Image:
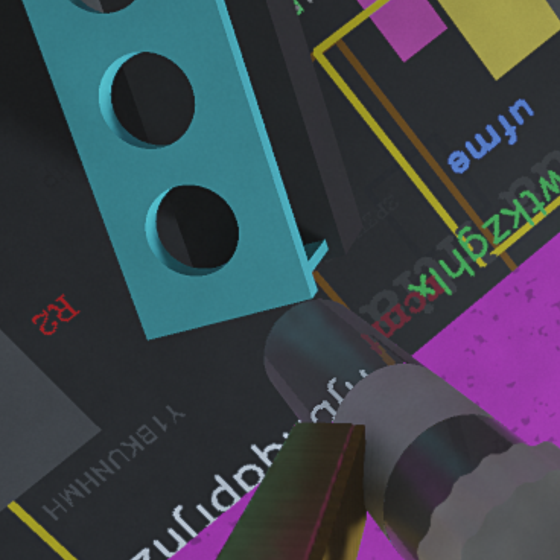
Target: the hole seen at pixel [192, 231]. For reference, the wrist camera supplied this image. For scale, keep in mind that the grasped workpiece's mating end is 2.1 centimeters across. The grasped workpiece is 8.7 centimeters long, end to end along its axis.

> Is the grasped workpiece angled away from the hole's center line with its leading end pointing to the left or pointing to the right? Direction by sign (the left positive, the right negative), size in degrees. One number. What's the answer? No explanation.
29
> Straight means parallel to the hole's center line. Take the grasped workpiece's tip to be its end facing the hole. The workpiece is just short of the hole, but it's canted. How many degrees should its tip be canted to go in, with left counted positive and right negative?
-29°
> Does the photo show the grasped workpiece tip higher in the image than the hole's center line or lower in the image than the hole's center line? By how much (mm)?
17 mm lower
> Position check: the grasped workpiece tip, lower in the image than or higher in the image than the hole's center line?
Lower
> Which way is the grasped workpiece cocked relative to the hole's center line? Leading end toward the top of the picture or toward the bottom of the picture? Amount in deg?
4° down
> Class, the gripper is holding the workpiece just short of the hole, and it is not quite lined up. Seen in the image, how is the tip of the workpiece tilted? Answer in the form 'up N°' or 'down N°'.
down 4°
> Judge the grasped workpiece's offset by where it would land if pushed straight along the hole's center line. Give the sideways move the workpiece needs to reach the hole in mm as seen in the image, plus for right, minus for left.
-35 mm
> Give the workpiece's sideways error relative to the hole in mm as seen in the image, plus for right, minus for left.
+35 mm
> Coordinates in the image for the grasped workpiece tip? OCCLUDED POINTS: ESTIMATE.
(314, 348)
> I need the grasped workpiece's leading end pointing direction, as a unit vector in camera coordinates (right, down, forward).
[-0.46, -0.11, 0.88]
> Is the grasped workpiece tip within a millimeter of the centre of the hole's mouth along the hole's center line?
No
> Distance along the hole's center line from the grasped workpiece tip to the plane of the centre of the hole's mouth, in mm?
30 mm
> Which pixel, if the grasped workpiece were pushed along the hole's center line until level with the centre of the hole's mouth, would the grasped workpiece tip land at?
(341, 299)
